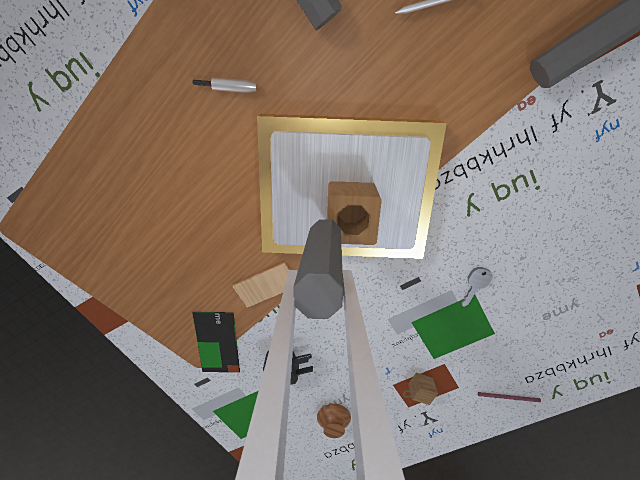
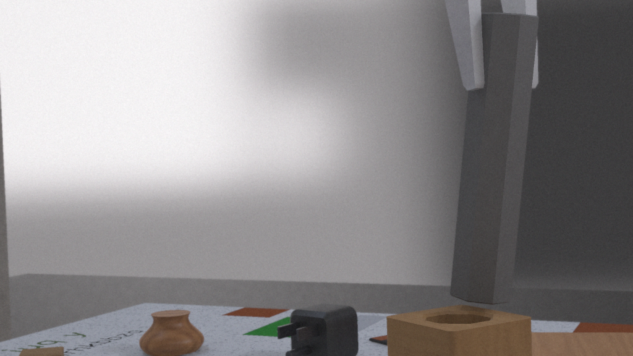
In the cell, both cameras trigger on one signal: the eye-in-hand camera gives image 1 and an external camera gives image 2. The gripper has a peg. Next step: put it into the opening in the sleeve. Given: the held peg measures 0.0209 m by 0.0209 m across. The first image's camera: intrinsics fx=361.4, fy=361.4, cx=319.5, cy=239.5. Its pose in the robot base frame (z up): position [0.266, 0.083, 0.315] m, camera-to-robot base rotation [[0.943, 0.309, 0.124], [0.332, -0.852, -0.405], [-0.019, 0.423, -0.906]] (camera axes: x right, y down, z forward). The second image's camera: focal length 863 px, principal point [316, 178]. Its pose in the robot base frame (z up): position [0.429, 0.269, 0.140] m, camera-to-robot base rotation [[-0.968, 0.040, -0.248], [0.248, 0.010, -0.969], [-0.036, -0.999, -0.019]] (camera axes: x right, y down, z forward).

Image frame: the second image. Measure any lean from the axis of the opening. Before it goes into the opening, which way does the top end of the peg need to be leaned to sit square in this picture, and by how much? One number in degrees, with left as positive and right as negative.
7°

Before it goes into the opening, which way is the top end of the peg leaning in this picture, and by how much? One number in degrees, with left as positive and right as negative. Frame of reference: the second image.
-7°

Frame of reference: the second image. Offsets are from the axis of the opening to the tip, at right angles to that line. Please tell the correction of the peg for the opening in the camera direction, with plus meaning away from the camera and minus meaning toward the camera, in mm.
-19 mm

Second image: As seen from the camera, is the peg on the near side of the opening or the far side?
far

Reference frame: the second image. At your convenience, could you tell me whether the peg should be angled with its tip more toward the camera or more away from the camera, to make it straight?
Toward

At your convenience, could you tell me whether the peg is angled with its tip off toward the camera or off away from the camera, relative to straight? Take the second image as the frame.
Away
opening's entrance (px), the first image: [353, 220]
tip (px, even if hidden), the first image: [325, 234]
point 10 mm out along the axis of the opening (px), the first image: [354, 226]
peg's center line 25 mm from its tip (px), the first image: [324, 245]
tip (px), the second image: [480, 296]
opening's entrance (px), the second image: [457, 317]
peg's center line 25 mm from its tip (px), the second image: [486, 226]
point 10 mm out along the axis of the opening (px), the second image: [456, 287]
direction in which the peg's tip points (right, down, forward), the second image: [-0.07, 0.99, 0.12]
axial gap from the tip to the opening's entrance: 4 mm
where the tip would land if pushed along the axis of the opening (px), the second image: [480, 307]
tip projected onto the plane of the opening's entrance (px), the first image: [325, 231]

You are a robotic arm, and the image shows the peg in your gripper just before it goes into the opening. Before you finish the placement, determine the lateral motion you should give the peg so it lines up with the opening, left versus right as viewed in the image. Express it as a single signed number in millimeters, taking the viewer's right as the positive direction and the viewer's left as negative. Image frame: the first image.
+19 mm

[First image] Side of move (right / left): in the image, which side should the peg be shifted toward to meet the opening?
Right
